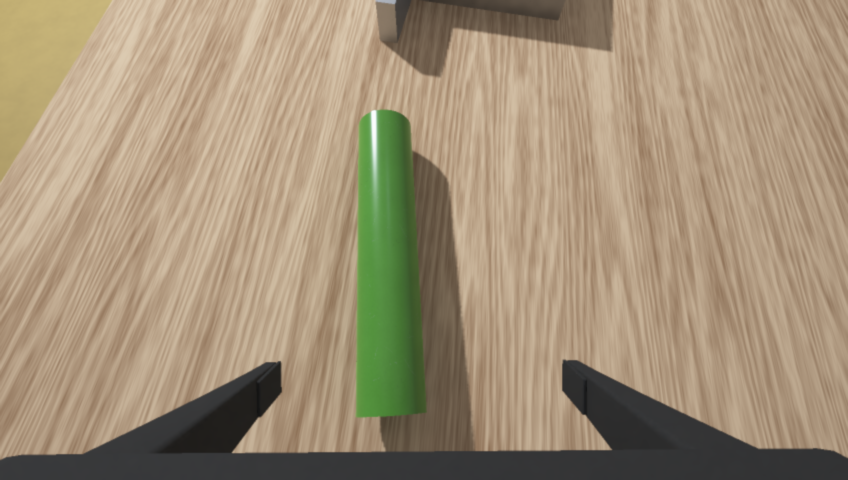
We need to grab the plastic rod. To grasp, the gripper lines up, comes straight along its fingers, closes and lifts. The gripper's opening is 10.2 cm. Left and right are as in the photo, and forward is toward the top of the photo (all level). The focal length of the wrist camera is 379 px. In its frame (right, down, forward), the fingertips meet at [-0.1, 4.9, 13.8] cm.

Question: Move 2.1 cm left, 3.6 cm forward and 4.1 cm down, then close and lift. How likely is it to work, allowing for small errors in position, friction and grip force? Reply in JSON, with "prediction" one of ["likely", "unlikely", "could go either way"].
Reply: {"prediction": "unlikely"}

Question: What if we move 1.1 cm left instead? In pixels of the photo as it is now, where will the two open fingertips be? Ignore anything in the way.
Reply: [251, 376] and [532, 374]

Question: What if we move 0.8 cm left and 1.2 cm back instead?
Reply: [253, 412] and [543, 410]

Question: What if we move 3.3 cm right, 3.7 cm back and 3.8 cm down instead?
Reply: [378, 475] and [620, 473]

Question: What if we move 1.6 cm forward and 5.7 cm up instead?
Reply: [209, 295] and [633, 293]

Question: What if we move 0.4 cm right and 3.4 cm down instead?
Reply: [317, 380] and [545, 379]

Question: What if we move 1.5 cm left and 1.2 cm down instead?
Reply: [254, 378] and [514, 376]

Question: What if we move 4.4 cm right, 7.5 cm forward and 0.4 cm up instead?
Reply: [405, 189] and [642, 188]

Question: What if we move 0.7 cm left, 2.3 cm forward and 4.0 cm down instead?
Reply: [302, 329] and [511, 328]
